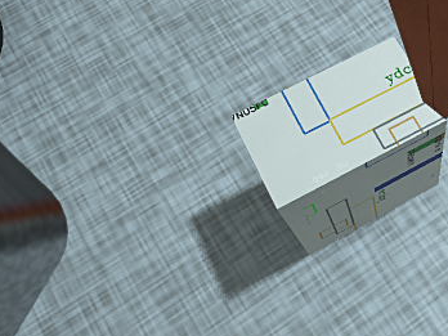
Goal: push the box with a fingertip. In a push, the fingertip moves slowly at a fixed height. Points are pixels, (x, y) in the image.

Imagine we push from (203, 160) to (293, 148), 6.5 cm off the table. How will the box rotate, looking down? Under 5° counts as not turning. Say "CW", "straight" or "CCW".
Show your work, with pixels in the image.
In the image, it goes mostly right.
The center of mass is at (348, 154). Projected to the push's height, it's at (344, 141).
The push's line passes through the center of mass.
Pushing right, through the center of mass, slides it with almost no turn.
Answer: straight
